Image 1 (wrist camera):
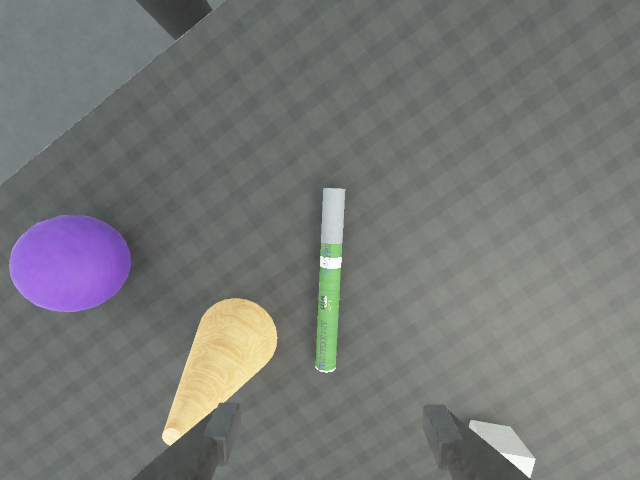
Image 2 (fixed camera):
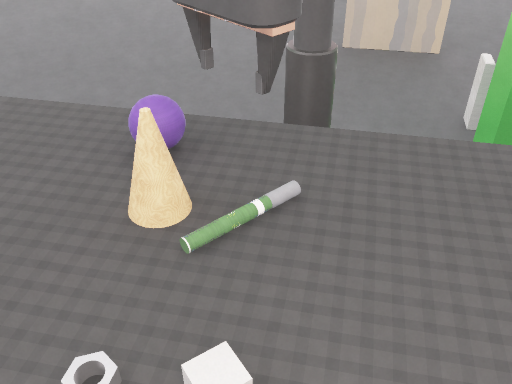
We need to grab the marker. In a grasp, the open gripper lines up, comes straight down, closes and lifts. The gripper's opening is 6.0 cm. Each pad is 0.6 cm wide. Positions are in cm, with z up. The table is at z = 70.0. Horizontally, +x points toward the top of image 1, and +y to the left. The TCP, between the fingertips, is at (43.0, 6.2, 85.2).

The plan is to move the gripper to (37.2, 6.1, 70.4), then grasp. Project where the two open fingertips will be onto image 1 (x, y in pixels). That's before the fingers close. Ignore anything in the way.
(295, 359) and (369, 359)

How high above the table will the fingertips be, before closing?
0.4 cm

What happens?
It's held firmly, and lifts cleanly.

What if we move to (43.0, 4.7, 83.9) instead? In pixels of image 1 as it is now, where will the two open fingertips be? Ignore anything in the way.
(290, 392) and (453, 394)

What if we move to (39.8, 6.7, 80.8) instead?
(258, 414) and (383, 415)
